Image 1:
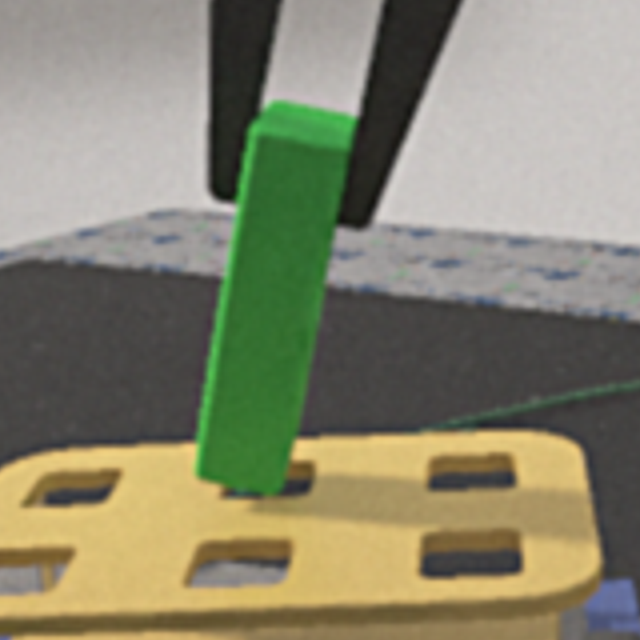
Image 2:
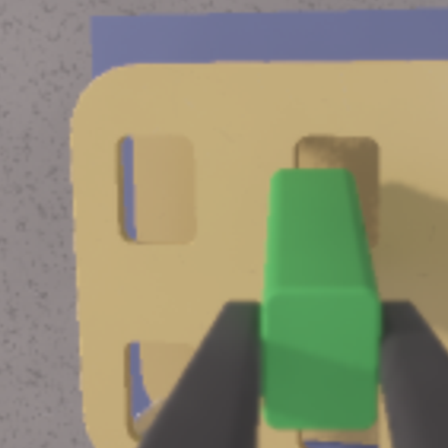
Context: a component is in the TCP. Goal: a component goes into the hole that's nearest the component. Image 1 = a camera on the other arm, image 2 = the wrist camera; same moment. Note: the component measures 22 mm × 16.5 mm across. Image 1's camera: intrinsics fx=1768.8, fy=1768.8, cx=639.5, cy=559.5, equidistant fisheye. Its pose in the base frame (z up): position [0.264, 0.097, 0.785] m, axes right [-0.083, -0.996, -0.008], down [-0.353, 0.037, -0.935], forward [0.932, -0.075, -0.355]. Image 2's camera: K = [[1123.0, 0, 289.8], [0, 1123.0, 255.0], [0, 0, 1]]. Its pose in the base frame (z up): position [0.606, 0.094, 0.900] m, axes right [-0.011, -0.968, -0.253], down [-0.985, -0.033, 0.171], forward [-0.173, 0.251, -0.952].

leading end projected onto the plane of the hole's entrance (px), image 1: x=246, y=488
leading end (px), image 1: x=244, y=463
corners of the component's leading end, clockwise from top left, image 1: x=214, y=430, x=292, y=447, x=276, y=497, x=193, y=480
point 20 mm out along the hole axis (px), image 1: x=262, y=376
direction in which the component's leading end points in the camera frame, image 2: [0.00, -0.32, 0.95]

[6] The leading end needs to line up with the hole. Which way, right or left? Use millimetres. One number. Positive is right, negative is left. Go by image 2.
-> 3.8

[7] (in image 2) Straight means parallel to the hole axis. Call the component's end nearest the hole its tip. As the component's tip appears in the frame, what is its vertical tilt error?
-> Tip tilted up

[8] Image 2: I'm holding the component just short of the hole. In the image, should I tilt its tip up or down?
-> Down

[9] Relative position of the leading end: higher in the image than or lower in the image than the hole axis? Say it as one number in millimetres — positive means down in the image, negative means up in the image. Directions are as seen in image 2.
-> 5.2

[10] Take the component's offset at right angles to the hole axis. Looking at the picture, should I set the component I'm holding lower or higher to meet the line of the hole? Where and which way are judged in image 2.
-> higher
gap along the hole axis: 5.0 mm
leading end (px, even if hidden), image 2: x=312, y=222
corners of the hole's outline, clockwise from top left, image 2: x=293, y=135, x=379, y=136, x=379, y=251, x=295, y=248
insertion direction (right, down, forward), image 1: [0.01, 0.93, 0.36]
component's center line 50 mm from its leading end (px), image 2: x=318, y=318
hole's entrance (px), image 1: x=269, y=479
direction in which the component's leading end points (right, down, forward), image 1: [-0.25, 0.85, 0.47]

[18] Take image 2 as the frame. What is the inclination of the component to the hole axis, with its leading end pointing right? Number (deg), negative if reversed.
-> -14

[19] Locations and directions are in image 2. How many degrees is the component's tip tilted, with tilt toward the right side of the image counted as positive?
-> -14°
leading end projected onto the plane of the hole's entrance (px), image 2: x=318, y=218
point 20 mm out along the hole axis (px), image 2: x=313, y=206
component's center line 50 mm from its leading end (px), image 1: x=289, y=210
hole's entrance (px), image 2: x=336, y=193

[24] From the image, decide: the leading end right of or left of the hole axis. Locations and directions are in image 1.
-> left

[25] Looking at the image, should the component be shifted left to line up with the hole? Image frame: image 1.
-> No
